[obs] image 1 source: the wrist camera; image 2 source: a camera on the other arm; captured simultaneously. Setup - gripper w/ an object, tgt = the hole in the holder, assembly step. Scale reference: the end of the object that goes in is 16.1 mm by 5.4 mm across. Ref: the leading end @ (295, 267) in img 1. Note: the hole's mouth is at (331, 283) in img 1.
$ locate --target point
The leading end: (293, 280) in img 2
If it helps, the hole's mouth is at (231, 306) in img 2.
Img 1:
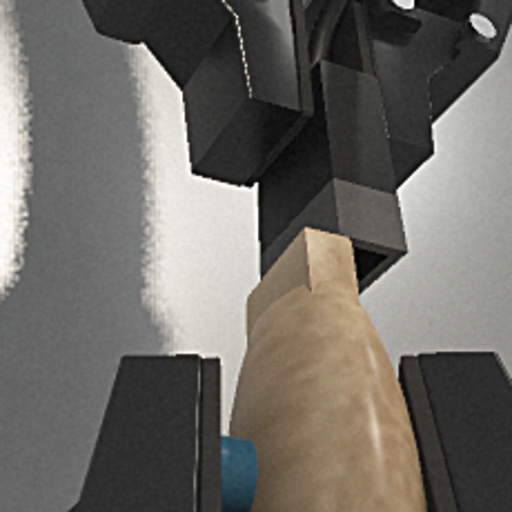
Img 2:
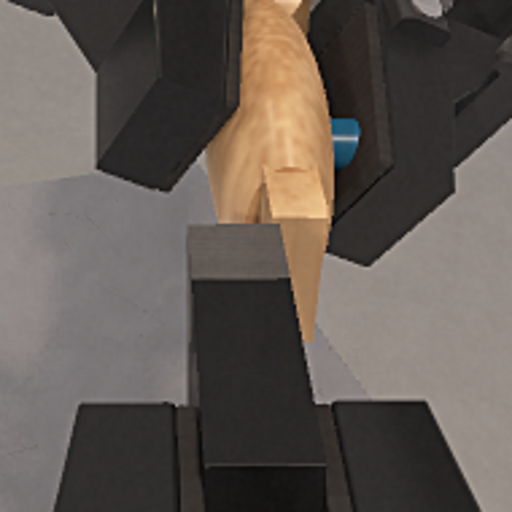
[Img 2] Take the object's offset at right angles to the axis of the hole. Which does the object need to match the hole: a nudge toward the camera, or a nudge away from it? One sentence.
It needs a nudge away from the camera.
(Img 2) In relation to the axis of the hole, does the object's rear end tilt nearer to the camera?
yes
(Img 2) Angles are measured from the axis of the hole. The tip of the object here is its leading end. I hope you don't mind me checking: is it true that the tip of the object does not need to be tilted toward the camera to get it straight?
No
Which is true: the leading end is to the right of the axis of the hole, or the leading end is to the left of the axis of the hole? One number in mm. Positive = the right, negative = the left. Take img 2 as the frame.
6.3
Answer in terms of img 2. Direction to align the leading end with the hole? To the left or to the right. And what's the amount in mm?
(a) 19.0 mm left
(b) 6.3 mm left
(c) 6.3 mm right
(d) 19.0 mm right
b
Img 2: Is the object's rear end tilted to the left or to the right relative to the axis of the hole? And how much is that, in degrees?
0°
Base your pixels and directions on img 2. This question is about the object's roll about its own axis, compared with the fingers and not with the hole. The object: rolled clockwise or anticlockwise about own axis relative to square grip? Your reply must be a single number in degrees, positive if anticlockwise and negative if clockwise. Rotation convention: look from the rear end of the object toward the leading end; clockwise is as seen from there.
-22
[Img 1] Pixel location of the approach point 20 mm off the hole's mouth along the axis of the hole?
(353, 496)
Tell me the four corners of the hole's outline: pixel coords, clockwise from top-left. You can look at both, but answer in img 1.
(278, 309), (345, 244), (389, 255), (319, 318)
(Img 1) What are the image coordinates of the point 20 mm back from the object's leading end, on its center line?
(313, 484)
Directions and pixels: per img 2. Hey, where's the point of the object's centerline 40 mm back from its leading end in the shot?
(248, 48)
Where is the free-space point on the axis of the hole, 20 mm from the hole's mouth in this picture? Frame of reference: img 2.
(215, 170)
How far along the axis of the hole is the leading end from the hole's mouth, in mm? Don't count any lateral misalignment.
0.6 mm
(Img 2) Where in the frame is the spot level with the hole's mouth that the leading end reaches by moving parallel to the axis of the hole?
(294, 285)
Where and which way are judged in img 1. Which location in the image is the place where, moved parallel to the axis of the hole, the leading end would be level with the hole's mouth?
(295, 262)
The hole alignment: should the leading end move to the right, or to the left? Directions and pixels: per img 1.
right
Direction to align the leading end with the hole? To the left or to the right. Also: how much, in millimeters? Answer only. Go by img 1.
right, 3.9 mm
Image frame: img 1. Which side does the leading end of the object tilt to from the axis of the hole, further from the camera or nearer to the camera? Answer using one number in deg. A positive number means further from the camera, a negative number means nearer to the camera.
1
